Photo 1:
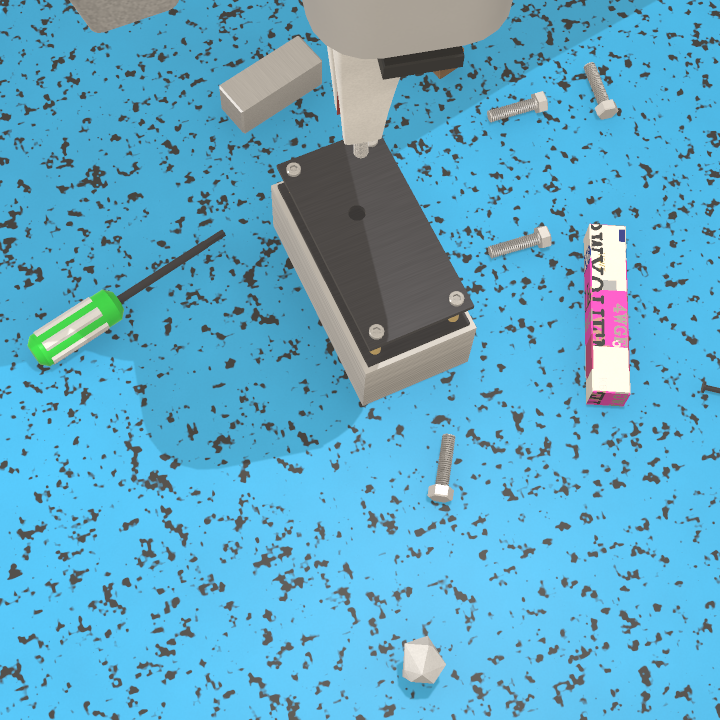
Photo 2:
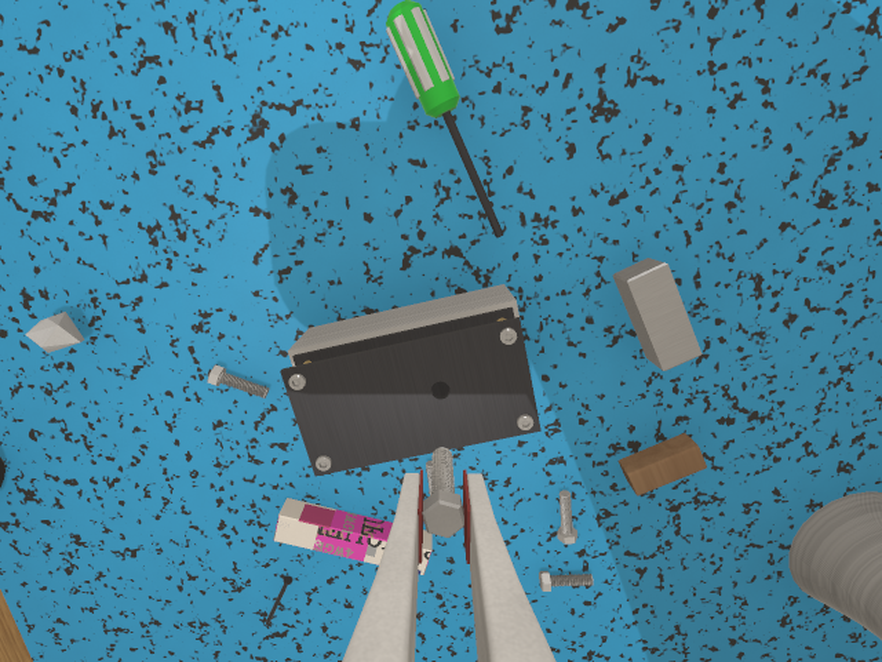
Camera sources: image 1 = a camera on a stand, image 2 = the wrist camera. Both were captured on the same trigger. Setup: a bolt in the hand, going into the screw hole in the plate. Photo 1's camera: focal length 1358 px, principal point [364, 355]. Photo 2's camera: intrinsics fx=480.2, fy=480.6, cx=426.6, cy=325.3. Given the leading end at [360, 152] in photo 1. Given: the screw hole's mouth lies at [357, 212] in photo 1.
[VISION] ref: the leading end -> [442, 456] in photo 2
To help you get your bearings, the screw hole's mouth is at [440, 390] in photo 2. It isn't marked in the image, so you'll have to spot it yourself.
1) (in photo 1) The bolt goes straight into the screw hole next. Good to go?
Yes. It's lined up and straight, so guide it straight in.
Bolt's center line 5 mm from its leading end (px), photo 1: [361, 145]
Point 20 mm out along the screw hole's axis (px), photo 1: [358, 188]
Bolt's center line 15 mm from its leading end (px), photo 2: [443, 486]
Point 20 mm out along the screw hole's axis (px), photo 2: [441, 413]
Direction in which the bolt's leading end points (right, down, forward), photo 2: [0.02, -0.27, 0.96]
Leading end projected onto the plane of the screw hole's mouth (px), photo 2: [440, 390]
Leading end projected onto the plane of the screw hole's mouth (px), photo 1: [357, 212]
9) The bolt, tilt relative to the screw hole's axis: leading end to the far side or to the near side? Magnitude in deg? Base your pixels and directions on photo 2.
0°
